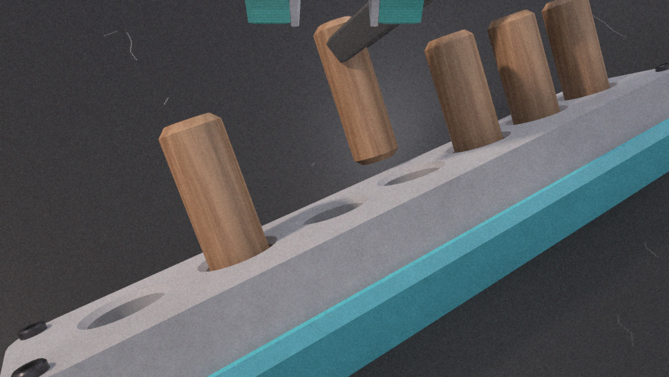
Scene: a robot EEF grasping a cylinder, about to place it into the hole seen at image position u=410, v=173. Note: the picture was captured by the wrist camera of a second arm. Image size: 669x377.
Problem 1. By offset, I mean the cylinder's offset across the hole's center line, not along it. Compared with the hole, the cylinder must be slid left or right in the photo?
Right
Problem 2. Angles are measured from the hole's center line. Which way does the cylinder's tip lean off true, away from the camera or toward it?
Toward
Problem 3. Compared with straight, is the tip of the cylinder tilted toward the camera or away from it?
The tip is tilted 1.8° toward the camera.
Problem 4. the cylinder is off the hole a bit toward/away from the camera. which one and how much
away, 21 mm
